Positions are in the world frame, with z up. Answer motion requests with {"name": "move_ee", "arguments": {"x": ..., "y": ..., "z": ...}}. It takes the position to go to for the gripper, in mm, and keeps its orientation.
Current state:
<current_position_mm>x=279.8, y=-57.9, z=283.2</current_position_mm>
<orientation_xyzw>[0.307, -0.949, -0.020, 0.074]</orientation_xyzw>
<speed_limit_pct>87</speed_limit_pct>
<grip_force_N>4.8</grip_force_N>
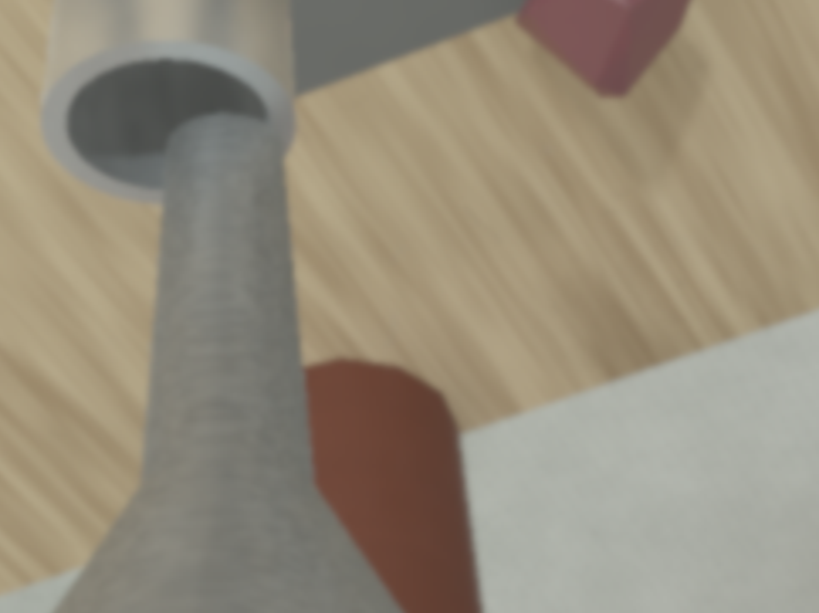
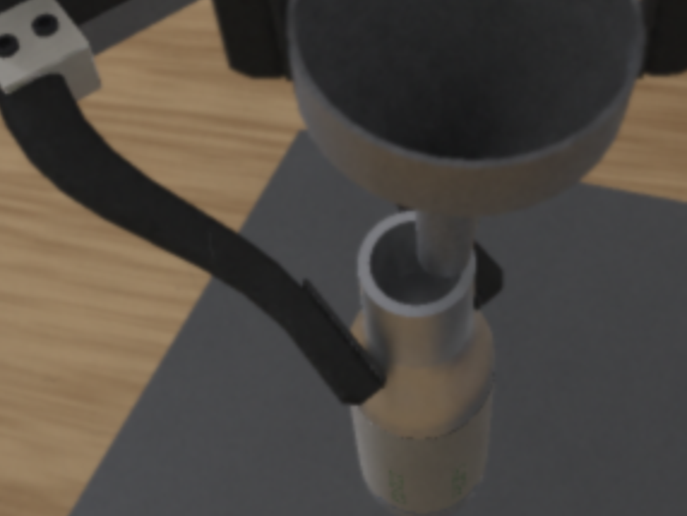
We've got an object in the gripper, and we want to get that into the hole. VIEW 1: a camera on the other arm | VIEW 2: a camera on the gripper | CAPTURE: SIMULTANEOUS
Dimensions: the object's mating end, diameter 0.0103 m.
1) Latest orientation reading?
[0.307, -0.949, -0.020, 0.074]
